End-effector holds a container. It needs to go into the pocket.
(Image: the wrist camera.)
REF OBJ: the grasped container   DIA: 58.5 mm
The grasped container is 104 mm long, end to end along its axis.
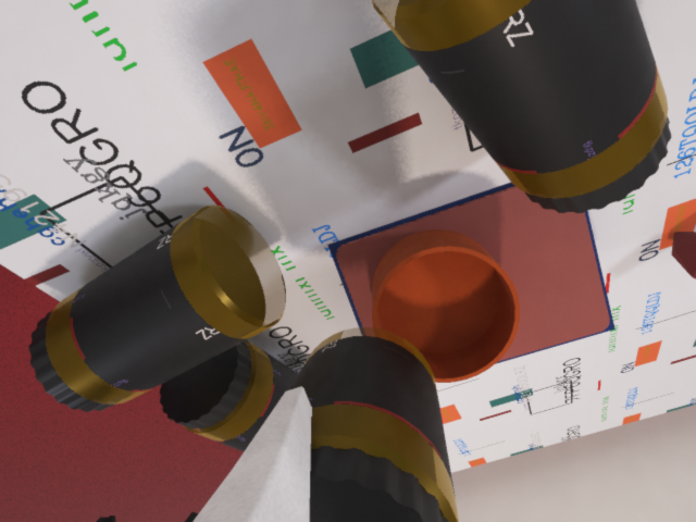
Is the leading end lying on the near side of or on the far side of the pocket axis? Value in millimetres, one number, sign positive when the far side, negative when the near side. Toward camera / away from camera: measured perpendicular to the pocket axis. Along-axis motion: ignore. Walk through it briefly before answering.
Leading end at [367, 392], pocket at [445, 317]
Gap along the axis ≈ 22.4 mm
Pushed straight in, it lands at [367, 366]
Its miss has a component of 37.9 px to the far side
Scale that way ≈ 1.98 px/mm
Offset = 37.9 / 1.98 = 19.1 mm
So: 19.1
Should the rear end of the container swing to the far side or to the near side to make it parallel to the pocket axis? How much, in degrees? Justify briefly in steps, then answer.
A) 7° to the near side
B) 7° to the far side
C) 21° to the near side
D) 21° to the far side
If it were straight, the container would be seen about 31° from end-on
It's seen about 24° from end-on
Its rear end leans 31 - 24 = 7° to the near side, so its leading end points to the far side
So: B
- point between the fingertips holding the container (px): [342, 503]
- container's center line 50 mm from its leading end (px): [355, 456]
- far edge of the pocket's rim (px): [453, 378]
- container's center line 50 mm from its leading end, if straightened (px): [365, 474]
